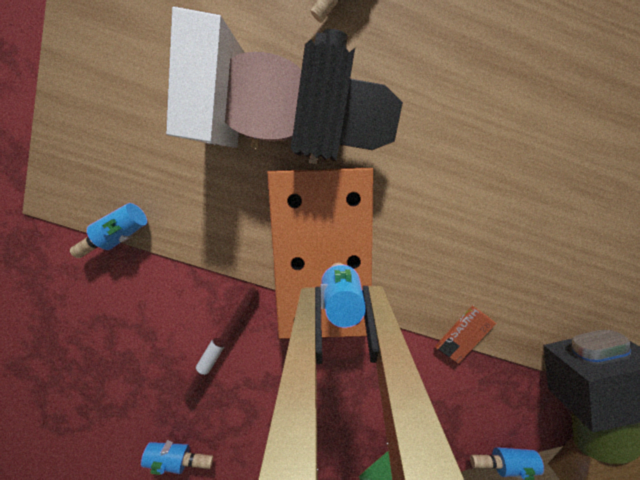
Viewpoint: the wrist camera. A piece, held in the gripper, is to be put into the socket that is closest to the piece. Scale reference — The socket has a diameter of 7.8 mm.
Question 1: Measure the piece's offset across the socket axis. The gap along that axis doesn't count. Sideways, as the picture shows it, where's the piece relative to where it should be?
Too far left
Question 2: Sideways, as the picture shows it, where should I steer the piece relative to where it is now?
Further right
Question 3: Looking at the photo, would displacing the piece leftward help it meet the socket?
No
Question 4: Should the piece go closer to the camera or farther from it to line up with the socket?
Farther
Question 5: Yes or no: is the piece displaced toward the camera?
Yes
